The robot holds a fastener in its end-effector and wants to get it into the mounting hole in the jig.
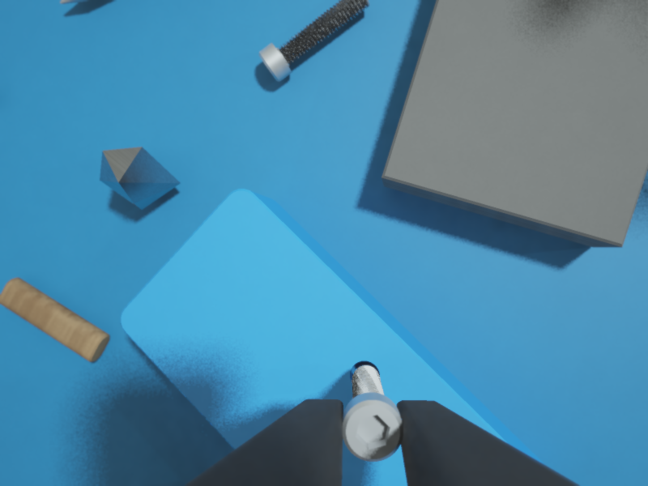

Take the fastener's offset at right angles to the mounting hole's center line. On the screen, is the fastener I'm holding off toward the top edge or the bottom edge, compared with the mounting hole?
top

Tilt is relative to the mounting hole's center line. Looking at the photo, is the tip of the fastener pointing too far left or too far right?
It's pointing too far left.

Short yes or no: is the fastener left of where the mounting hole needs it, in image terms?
No

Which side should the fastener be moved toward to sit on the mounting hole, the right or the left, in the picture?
left
